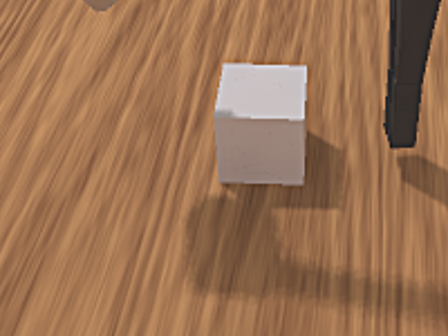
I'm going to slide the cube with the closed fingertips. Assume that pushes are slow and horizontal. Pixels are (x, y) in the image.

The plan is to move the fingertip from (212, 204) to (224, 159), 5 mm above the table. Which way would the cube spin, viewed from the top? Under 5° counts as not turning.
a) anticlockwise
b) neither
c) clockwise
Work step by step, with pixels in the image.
In the image, it goes mostly up.
The center of mass is at (263, 123). Projected to the push's height, it's at (264, 146).
The push's line passes left of the center of mass.
Pushing up, left of the center of mass, turns it clockwise.
Answer: c
